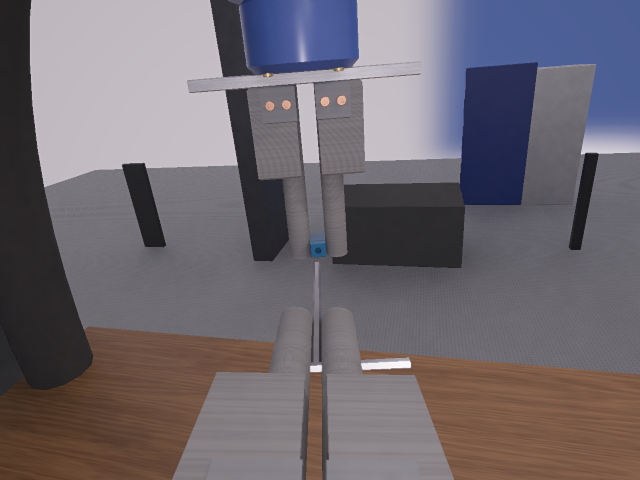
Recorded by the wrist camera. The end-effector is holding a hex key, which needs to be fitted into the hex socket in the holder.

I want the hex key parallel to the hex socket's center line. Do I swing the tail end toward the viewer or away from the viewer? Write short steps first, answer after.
If it were straight, the hex key would be seen about 20° from end-on
It's seen about 23° from end-on
Its tail end leans 23 - 20 = 3° away from the viewer, so its tip points toward the viewer
Final answer: toward
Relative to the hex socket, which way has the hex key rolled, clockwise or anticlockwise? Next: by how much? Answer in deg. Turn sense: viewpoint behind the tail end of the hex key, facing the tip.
Unclear from this view: somewhere between 20° clockwise and 17° anticlockwise. I'd look again from closer, or from another side.
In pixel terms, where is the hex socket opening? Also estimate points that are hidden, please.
(318, 250)
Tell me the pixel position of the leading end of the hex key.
(317, 264)
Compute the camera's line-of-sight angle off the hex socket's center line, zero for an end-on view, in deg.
18°
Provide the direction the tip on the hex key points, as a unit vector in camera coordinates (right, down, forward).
[0.00, -0.33, 0.94]
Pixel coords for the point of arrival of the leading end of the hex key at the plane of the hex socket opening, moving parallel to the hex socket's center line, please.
(317, 253)
